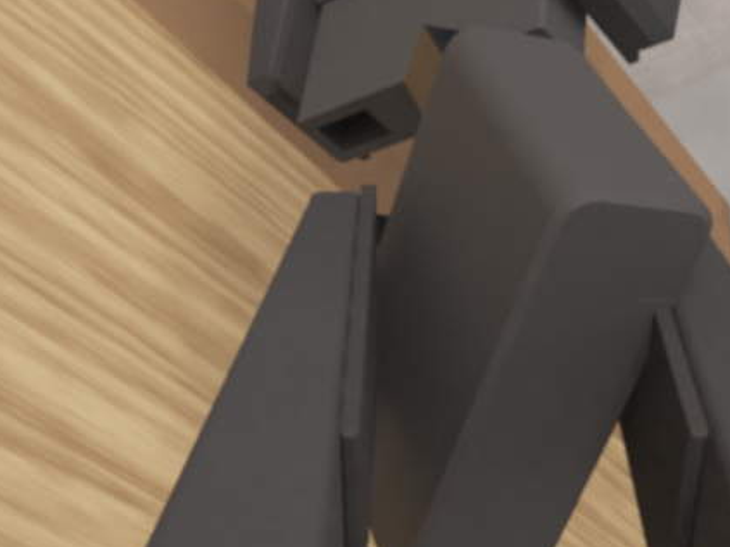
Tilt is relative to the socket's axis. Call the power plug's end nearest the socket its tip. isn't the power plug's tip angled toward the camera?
no

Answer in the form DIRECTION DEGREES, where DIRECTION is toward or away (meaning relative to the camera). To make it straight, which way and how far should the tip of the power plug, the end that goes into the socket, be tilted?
toward 25

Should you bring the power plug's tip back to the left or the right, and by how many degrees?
The right, 20°

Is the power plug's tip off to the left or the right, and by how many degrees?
The left, 20°

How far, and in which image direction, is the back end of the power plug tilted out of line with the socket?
20° to the right

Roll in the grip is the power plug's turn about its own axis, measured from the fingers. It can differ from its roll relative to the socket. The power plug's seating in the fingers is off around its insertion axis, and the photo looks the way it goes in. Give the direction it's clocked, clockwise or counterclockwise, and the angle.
clockwise, 17°

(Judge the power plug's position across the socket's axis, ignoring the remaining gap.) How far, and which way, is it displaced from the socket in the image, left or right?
2.8 mm left

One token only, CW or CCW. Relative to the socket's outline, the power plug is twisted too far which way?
CCW
